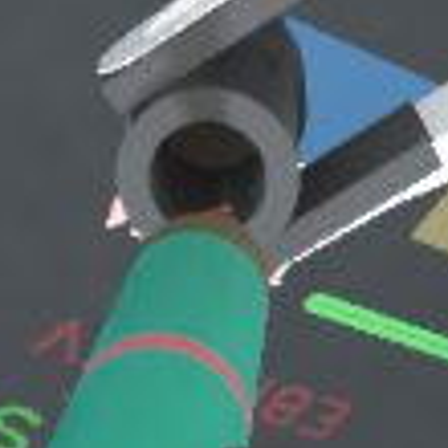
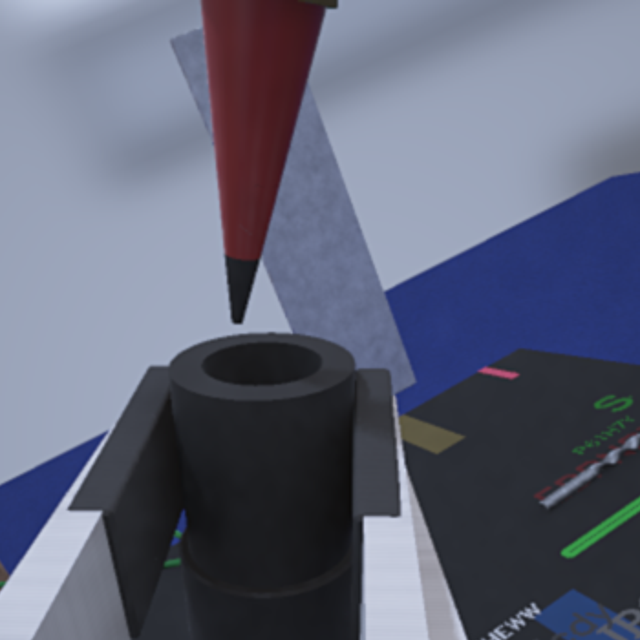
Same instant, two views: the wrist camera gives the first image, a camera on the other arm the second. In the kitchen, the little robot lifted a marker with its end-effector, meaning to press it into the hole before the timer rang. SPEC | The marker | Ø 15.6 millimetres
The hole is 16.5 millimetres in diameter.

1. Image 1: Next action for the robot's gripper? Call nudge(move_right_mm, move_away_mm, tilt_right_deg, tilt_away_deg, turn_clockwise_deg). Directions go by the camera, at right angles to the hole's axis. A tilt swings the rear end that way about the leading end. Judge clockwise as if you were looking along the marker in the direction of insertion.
nudge(-2.4, -1.9, 3, 8, 0)
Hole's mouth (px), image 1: (207, 179)
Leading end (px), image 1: (222, 210)
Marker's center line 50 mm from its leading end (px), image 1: (192, 314)
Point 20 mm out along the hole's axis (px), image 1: (202, 235)
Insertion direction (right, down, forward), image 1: [0.03, -0.56, 0.83]
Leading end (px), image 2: (237, 322)
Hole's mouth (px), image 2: (262, 362)
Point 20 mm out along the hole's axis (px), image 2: (255, 210)
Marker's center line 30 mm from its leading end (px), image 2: (258, 66)
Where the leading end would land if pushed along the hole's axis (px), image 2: (239, 364)
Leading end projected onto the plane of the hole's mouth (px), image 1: (224, 195)
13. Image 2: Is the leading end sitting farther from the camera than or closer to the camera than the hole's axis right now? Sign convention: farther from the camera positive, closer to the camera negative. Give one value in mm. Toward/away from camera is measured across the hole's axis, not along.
0
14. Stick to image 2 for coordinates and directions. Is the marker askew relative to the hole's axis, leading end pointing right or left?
Left
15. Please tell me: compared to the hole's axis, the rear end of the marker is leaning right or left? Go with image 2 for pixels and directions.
Right
